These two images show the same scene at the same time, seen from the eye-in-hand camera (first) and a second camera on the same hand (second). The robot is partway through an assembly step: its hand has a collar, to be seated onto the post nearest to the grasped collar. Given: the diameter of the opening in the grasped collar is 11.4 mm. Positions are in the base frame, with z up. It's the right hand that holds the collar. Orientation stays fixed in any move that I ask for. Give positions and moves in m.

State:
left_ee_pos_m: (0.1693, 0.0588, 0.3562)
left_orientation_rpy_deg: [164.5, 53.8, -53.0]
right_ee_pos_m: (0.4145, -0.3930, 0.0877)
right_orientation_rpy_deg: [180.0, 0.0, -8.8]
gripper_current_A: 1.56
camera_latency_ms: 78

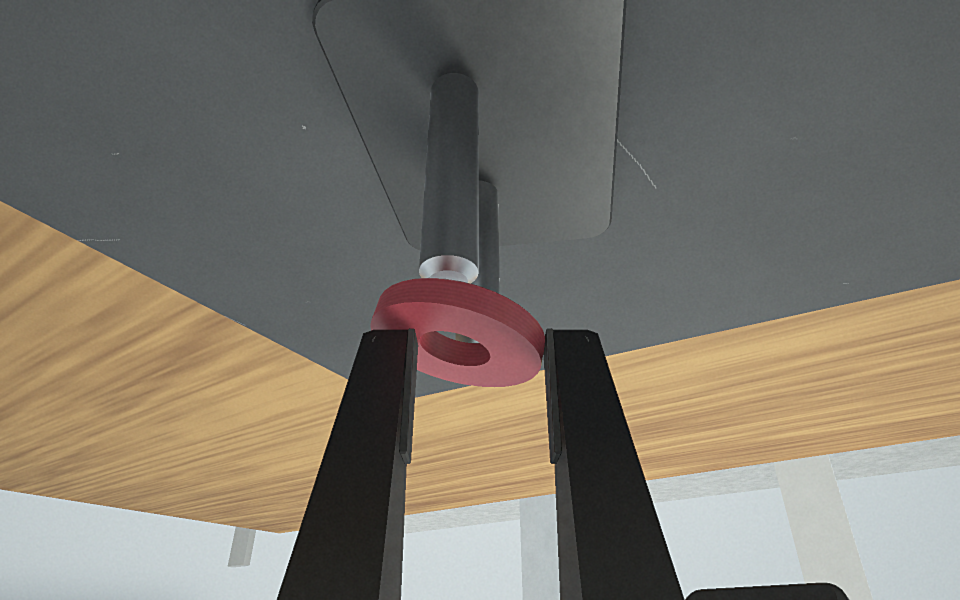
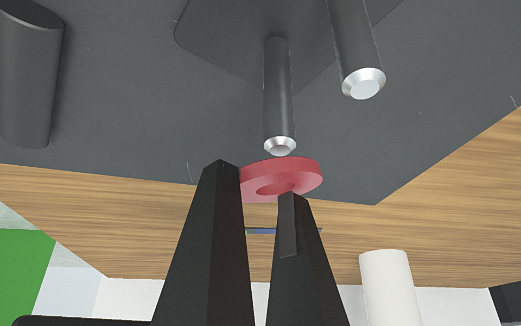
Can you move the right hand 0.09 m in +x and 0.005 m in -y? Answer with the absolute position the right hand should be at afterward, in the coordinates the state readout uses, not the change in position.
(0.5045, -0.3980, 0.0877)

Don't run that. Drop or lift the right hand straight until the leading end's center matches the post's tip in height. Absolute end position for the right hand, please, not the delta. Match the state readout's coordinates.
(0.4145, -0.3930, 0.0785)
